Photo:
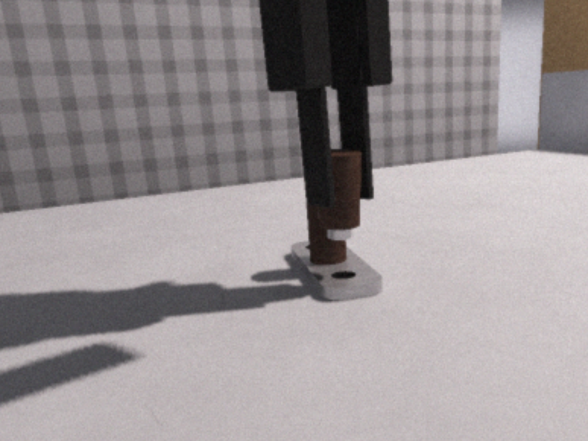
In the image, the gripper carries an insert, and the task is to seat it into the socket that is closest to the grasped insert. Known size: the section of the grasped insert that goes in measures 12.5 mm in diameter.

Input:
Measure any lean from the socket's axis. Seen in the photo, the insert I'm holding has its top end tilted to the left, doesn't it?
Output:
No
